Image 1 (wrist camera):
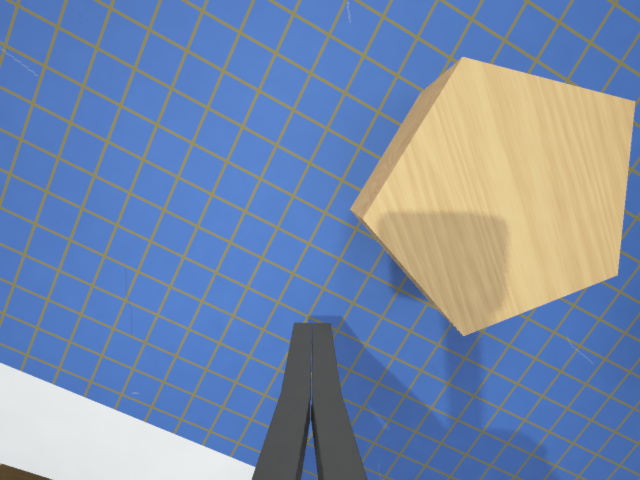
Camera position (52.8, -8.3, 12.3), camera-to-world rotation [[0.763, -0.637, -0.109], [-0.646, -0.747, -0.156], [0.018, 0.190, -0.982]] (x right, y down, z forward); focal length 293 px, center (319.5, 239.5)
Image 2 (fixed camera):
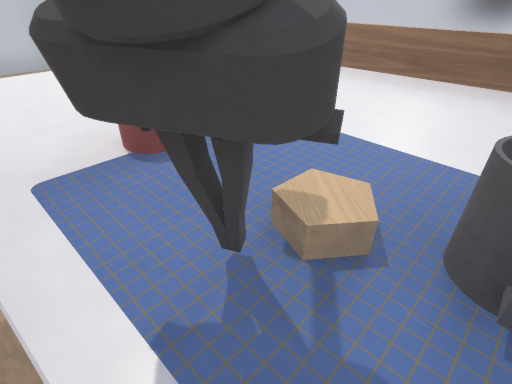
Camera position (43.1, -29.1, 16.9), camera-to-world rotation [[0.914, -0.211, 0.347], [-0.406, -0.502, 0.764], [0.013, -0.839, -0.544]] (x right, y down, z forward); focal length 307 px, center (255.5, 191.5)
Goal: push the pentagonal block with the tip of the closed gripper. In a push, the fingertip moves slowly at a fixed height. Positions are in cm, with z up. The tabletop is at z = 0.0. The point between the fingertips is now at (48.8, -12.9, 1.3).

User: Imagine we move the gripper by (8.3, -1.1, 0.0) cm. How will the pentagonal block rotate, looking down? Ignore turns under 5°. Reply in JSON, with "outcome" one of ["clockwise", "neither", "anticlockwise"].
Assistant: {"outcome": "anticlockwise"}
